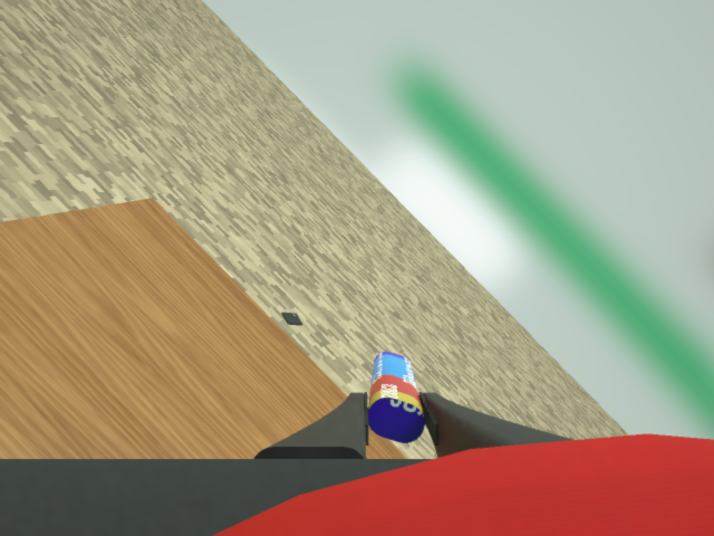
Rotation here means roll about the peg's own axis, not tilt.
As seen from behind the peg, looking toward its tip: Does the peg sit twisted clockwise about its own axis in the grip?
Yes
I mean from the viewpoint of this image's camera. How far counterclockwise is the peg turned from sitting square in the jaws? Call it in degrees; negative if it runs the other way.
-17.4
